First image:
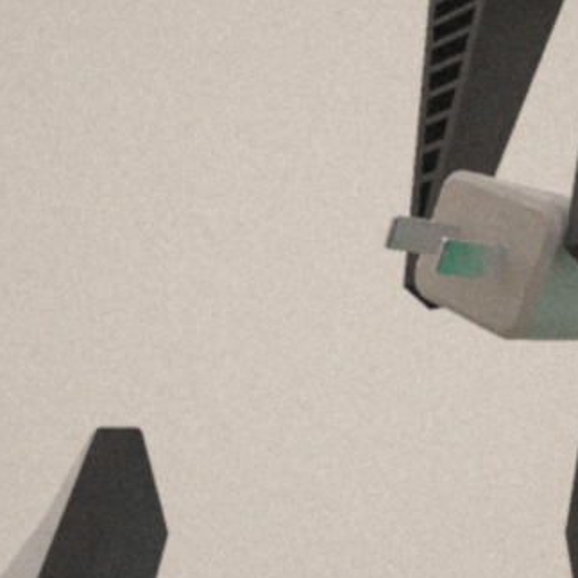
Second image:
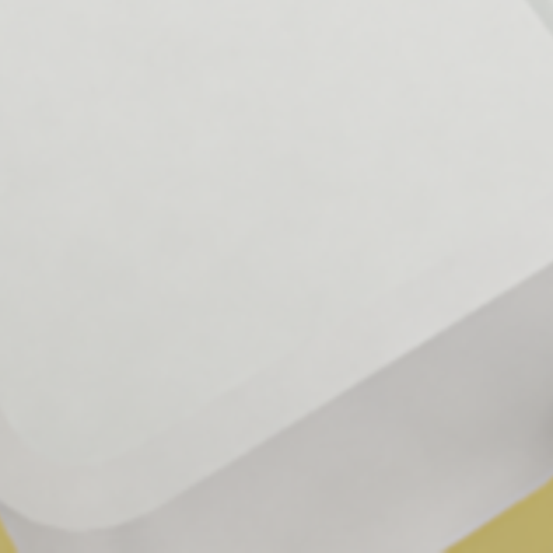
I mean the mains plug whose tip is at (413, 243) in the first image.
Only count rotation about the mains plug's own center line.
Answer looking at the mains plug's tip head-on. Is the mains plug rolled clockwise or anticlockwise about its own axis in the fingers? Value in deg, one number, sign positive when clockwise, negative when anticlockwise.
+31

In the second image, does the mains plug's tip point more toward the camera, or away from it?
away
